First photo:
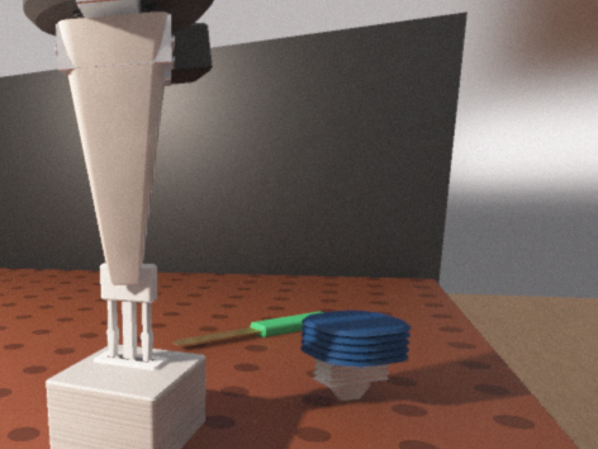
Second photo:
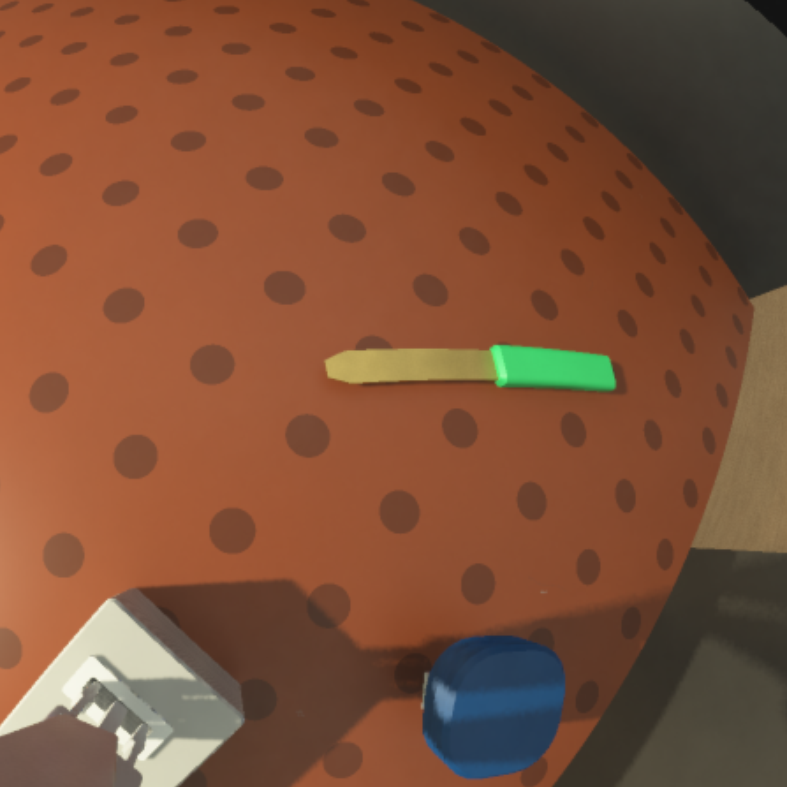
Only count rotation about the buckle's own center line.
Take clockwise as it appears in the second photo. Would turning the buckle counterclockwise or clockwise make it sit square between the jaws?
counterclockwise
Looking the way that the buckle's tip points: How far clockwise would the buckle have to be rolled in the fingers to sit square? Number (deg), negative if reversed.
-23
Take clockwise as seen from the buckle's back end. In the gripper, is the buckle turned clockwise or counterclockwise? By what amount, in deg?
23° clockwise
